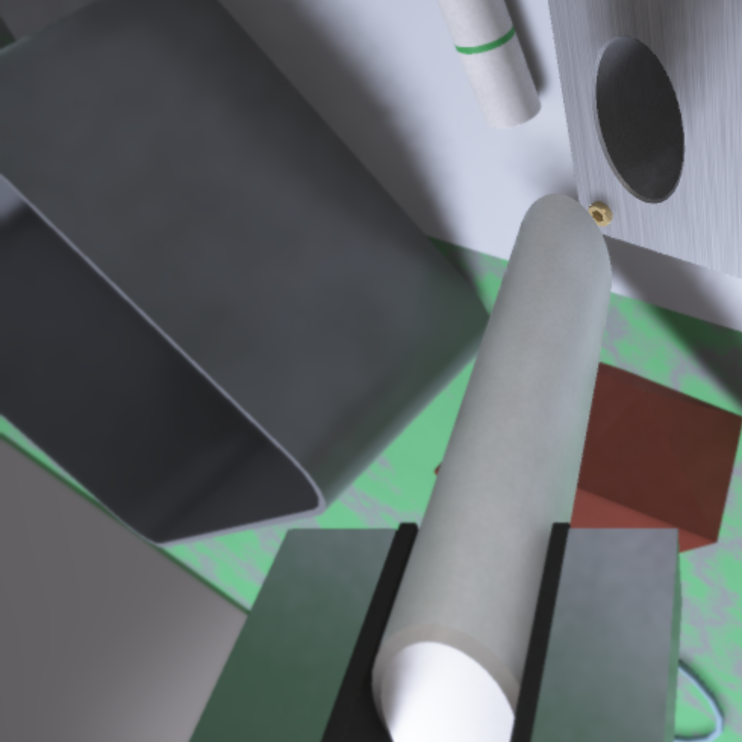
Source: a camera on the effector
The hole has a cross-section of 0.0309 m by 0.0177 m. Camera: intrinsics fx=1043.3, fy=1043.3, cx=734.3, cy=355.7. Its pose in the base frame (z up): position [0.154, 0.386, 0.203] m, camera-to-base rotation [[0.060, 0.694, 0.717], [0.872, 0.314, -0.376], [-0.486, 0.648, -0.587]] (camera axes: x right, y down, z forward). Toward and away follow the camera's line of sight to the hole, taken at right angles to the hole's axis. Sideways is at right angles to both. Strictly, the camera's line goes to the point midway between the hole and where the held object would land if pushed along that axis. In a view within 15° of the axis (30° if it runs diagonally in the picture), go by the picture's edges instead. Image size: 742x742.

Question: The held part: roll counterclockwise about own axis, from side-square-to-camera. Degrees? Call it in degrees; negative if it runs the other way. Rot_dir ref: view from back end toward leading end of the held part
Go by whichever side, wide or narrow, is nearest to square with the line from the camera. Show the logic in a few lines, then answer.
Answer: Across its leading end, its midline runs from (526, 266) to (604, 266)
Square to the camera, that would run from (526, 256) to (603, 276)
So it's rolled about 18° counterclockwise
So: +18
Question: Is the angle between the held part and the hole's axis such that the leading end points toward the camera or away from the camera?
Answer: away
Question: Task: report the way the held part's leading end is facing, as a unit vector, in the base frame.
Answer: [0.15, -0.48, -0.86]
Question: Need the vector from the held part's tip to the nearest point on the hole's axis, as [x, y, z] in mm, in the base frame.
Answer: [-15.0, 0.7, -1.1]
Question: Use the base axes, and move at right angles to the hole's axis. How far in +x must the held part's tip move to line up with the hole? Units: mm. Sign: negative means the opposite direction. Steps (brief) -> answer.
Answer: Move down in the image ≈ -9.9 mm, along [0.69, 0.72, 0.05]
Move away from the camera ≈ -11.3 mm, along [0.72, -0.69, 0.05]
x: -9.9 × 0.69 + -11.3 × 0.72 = -15.0 mm
So: -15.0
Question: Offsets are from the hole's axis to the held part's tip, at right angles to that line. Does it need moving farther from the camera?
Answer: No.
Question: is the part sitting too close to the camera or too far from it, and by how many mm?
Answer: too far from the camera, 11.3 mm
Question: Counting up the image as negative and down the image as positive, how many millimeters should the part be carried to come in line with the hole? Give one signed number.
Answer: -9.9 mm
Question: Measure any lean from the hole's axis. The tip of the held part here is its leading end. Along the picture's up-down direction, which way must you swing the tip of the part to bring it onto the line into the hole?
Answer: Downward
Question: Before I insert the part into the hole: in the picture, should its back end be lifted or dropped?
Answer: Lifted
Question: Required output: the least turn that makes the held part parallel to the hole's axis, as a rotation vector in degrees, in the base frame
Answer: [29, 5, 2]
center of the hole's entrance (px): (637, 124)
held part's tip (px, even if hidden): (565, 266)
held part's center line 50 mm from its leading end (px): (513, 475)
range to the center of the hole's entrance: 18.4 cm
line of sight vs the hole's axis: 45°
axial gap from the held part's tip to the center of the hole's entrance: 23.3 mm
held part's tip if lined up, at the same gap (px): (556, 191)
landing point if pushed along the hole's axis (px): (641, 196)
